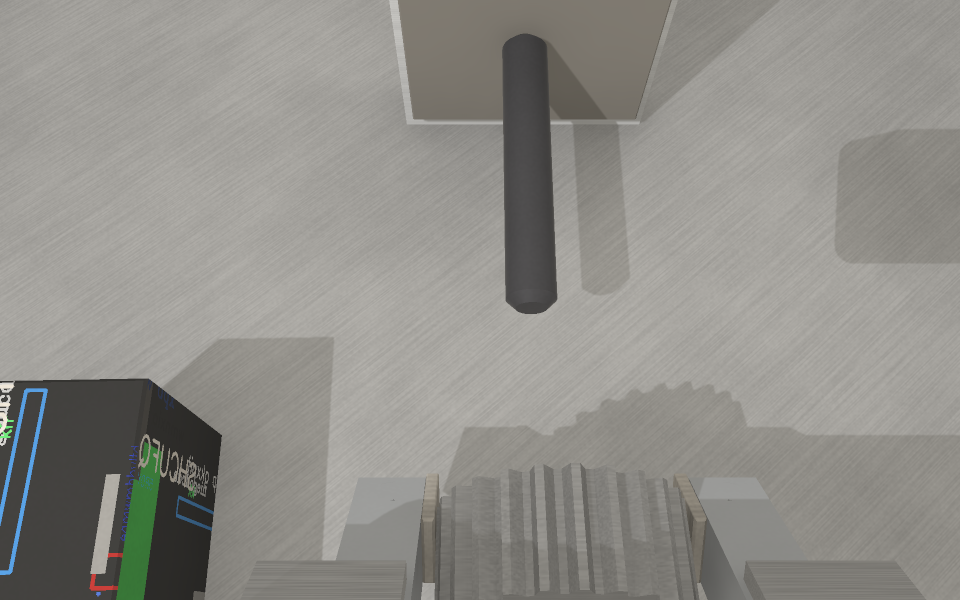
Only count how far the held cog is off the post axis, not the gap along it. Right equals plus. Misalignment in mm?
4 mm

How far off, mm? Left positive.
-4 mm

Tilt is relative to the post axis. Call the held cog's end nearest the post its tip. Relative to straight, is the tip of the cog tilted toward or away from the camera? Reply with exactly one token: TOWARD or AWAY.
AWAY

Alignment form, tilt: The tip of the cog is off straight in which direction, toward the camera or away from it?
The tip is off straight by 11° away from the camera.

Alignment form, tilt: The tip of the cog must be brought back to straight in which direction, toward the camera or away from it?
The tip must be brought back 11° toward the camera.
